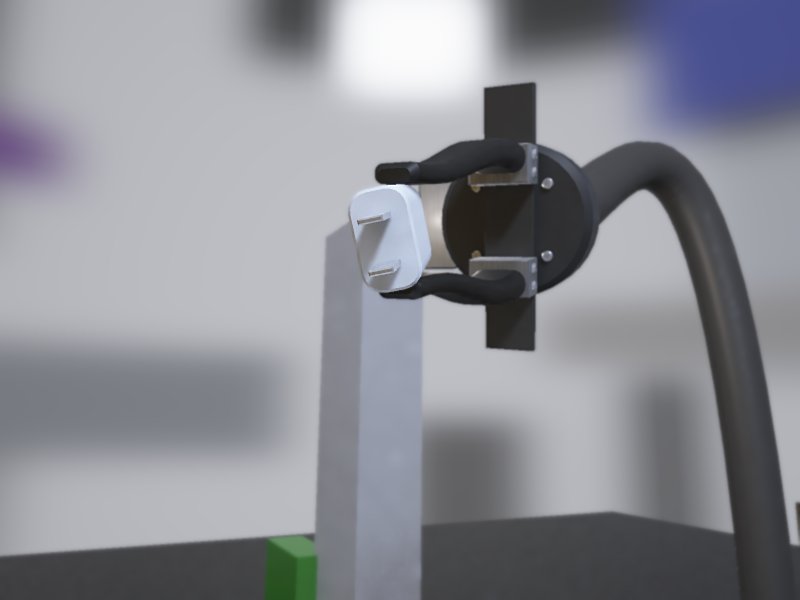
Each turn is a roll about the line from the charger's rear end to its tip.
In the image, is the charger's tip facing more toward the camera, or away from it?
toward

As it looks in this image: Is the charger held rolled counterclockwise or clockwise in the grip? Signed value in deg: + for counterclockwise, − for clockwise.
+10

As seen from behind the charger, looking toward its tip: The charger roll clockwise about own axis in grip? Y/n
yes

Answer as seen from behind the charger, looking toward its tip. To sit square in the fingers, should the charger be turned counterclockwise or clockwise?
counterclockwise

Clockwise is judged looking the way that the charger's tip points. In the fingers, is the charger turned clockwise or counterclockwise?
clockwise
